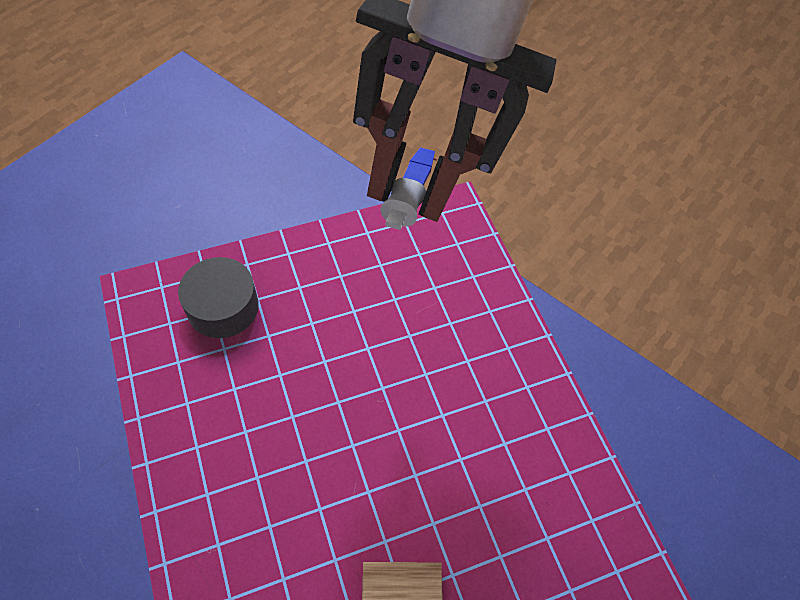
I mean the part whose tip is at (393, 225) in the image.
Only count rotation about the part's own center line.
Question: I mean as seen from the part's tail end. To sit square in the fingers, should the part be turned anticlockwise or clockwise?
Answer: Anticlockwise
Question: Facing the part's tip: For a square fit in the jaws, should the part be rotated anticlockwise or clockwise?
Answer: Clockwise
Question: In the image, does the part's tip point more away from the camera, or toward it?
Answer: Toward
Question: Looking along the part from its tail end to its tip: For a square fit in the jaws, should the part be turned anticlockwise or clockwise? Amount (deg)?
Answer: 7° anticlockwise
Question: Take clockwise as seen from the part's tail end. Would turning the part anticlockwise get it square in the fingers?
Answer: Yes
